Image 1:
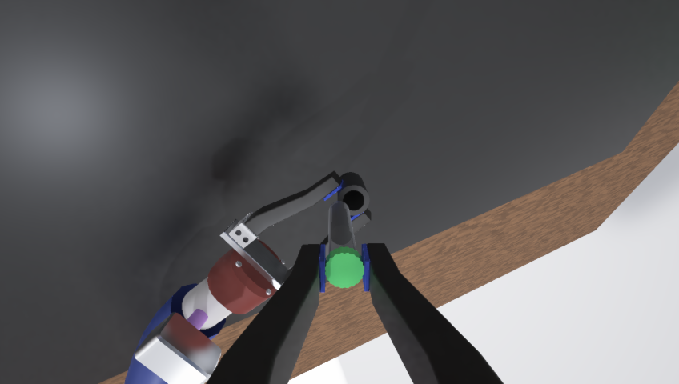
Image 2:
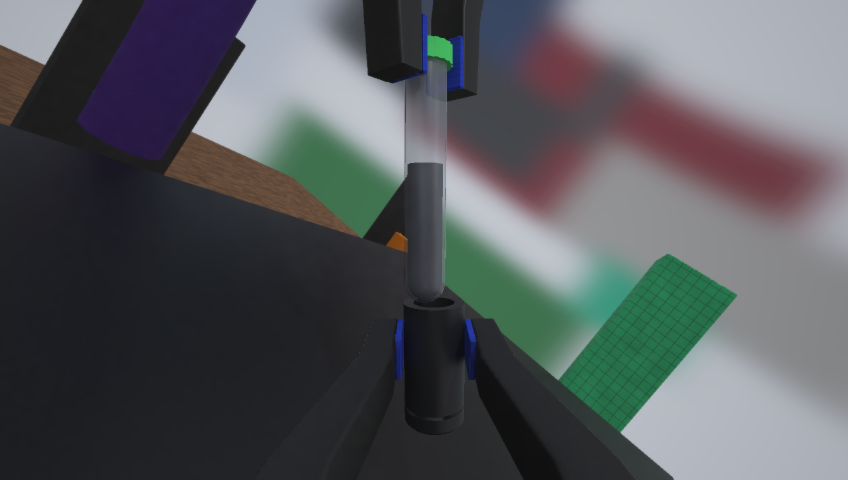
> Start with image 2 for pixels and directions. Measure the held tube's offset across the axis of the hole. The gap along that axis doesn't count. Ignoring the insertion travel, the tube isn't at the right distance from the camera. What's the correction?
Move it farther from the camera.
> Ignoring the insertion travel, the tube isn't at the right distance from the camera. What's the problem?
It's too close to the camera.
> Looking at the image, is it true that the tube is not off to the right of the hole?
Yes
